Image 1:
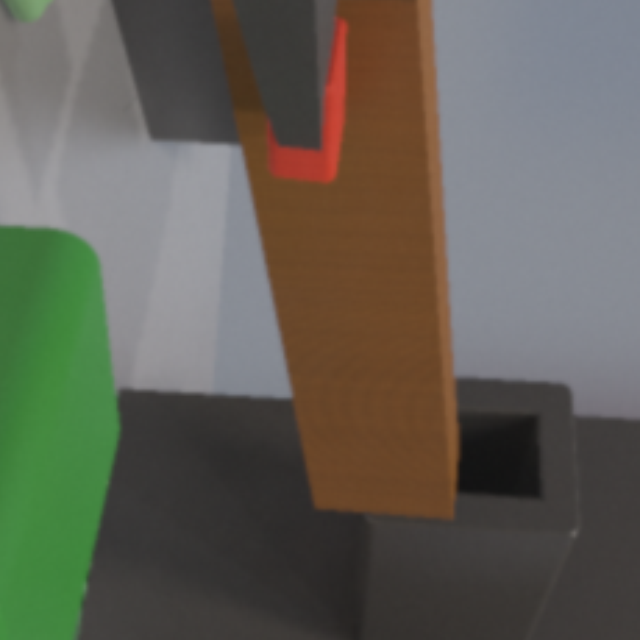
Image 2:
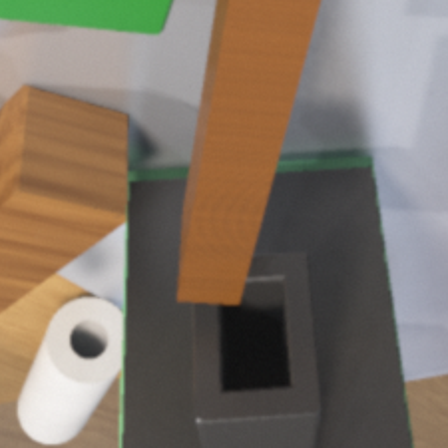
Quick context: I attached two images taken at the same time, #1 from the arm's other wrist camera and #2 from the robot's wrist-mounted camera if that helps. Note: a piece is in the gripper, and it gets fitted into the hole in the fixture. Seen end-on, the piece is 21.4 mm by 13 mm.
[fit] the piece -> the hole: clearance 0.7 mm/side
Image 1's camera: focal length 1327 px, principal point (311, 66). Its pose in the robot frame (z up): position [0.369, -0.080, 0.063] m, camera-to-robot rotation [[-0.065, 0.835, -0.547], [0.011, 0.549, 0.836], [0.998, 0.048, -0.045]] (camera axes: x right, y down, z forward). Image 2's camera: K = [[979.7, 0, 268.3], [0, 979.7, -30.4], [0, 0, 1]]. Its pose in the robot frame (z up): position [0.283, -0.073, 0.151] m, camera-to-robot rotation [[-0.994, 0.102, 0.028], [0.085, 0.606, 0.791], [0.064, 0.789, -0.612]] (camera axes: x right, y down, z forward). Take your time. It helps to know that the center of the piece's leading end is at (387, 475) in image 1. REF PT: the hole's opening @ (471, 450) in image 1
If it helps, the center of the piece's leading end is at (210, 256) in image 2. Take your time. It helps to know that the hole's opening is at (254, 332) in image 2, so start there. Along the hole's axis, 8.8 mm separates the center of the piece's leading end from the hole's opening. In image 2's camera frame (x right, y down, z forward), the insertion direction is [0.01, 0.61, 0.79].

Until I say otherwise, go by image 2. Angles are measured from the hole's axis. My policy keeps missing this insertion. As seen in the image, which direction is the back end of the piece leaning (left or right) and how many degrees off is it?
Right, 9 degrees
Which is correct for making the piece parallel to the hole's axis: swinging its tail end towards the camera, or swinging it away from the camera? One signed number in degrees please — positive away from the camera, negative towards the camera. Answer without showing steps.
-6
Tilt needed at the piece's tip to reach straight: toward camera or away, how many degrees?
Away, 6°
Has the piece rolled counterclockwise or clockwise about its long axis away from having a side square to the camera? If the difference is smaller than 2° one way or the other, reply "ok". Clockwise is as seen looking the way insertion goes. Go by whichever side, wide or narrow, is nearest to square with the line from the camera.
counterclockwise
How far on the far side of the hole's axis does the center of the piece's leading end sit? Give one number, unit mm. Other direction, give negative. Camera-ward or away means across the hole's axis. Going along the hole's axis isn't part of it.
15
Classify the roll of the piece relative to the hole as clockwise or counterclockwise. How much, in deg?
4° clockwise
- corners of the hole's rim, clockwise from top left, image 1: (404, 405), (538, 413), (541, 496), (402, 487)
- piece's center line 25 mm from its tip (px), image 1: (376, 385)
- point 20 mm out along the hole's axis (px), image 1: (482, 400)
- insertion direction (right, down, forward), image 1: [0.01, 0.61, 0.79]
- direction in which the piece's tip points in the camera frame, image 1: [0.11, 0.73, 0.67]
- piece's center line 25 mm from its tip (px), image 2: (222, 194)
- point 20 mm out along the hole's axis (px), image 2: (252, 300)
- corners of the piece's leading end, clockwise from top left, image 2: (182, 210), (240, 214), (238, 305), (177, 301)
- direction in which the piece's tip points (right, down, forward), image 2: [-0.14, 0.70, 0.70]
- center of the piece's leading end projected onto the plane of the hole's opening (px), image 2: (212, 271)
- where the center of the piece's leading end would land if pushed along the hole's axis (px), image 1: (385, 495)
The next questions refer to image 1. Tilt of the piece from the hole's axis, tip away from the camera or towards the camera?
towards
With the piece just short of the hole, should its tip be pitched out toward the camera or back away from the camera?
Back away from the camera
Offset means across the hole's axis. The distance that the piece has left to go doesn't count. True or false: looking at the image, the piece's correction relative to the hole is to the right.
True
